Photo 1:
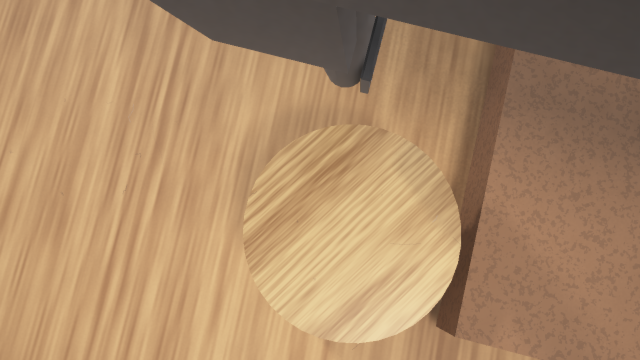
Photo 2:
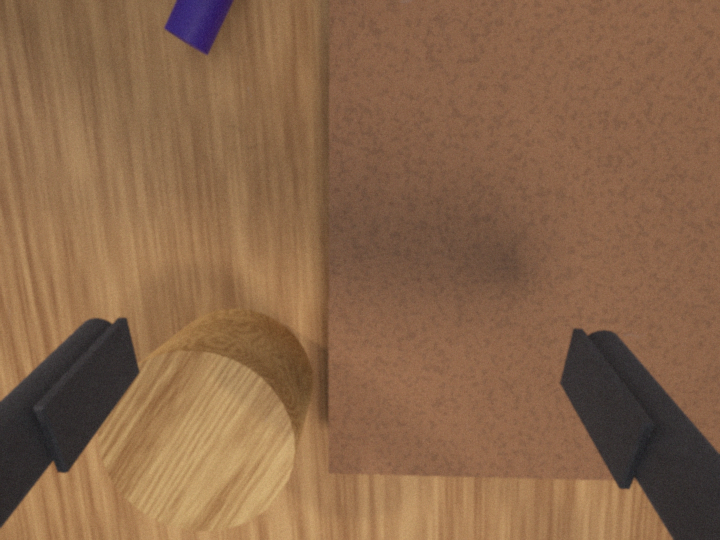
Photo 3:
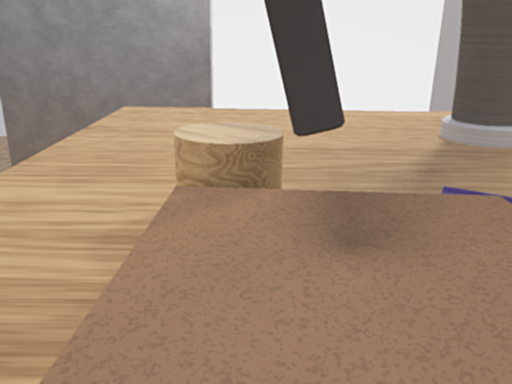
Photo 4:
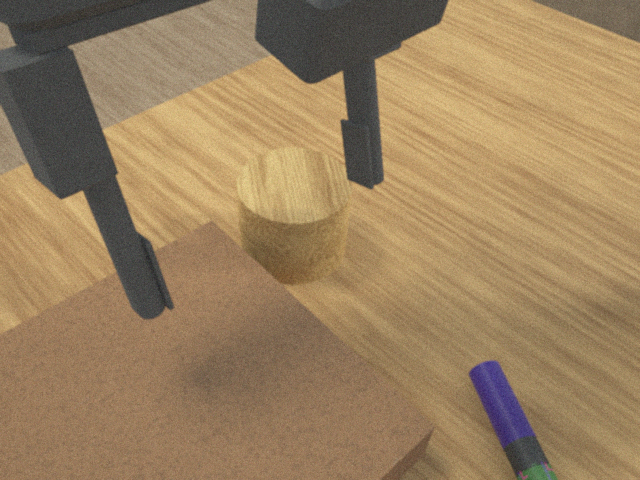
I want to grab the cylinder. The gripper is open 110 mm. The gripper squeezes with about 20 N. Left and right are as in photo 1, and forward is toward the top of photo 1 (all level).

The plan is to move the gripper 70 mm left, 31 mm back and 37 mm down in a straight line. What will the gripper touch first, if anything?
Nothing
